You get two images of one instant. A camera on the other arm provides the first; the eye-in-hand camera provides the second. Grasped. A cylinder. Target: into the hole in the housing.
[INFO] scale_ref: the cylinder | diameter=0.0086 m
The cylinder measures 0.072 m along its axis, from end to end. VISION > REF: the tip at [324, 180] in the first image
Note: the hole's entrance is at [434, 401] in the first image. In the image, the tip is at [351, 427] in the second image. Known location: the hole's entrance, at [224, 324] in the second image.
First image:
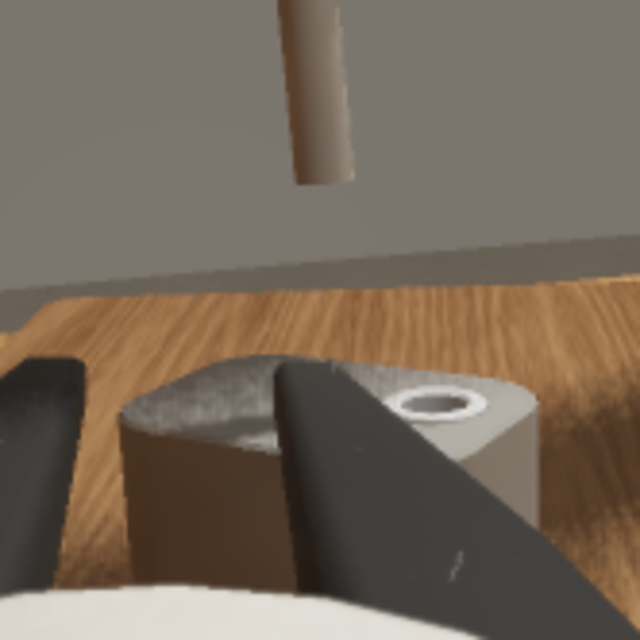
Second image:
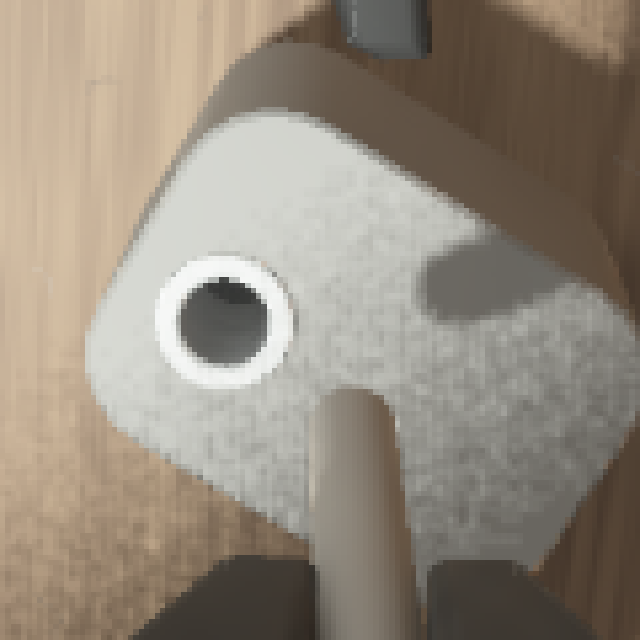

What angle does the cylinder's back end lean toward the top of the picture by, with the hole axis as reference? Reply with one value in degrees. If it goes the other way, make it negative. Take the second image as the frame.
-1
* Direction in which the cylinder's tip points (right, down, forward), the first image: [0.11, 0.97, 0.23]
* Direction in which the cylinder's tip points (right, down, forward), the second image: [-0.03, -0.35, 0.93]
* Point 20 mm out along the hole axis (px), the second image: [212, 372]
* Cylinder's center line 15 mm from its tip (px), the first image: [314, 77]
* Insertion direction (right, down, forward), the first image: [0.07, 0.96, 0.26]
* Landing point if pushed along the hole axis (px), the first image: [335, 402]

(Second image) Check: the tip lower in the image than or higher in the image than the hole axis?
Lower

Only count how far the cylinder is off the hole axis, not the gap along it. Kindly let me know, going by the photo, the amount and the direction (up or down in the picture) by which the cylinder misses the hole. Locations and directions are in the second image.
Down, 1.8 mm

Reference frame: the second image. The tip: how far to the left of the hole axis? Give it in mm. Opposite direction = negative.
-14.8

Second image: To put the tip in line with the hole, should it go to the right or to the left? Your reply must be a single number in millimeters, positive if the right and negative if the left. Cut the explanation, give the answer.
-14.8
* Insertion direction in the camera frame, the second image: [0.01, -0.34, 0.94]

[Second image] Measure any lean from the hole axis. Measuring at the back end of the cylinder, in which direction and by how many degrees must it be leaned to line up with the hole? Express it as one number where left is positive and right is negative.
+2°

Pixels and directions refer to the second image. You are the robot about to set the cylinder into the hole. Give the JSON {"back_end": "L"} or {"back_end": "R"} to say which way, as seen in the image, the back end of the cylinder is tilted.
{"back_end": "R"}
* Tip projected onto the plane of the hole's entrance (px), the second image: [356, 339]
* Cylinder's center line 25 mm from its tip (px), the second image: [358, 515]
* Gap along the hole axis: 33.6 mm

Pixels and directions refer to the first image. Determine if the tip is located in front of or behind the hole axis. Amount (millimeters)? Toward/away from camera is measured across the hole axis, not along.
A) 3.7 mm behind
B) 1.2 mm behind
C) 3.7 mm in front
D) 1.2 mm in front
B

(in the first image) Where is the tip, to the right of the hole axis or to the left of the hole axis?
Left
